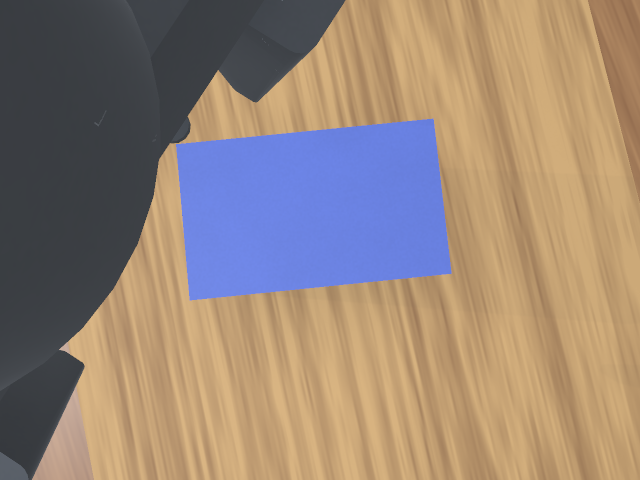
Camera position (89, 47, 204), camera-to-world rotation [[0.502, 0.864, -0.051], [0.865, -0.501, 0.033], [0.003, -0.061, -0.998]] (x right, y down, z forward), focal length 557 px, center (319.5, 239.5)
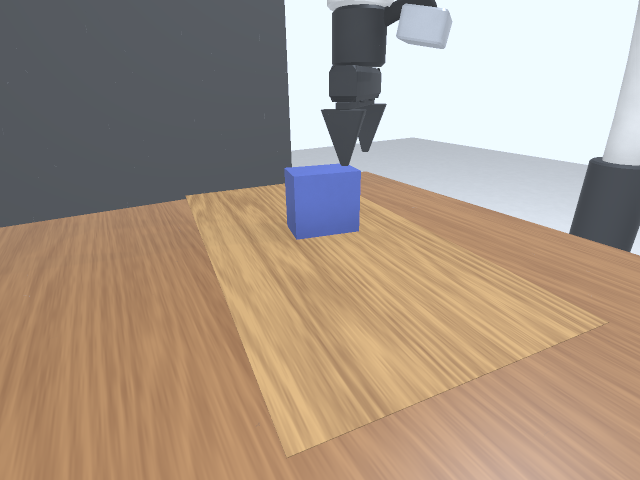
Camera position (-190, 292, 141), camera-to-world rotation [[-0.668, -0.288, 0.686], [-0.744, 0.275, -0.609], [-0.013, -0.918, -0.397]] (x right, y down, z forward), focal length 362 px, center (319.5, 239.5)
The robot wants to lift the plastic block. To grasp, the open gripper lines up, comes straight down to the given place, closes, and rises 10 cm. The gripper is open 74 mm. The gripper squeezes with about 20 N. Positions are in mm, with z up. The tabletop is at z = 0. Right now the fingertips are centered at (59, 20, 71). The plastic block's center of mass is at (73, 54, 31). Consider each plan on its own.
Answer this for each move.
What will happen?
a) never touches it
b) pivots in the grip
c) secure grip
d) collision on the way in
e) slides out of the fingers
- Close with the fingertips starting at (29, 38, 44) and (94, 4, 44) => c
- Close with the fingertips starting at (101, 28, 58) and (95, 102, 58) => e
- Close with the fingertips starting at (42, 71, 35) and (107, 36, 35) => c
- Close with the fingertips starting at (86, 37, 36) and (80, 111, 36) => d
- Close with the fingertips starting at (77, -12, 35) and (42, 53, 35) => e
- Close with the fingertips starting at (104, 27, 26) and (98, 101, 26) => e
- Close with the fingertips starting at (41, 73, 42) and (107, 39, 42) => c
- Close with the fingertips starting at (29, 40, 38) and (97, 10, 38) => c
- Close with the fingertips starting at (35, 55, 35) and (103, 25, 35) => c
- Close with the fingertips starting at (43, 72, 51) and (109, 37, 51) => c
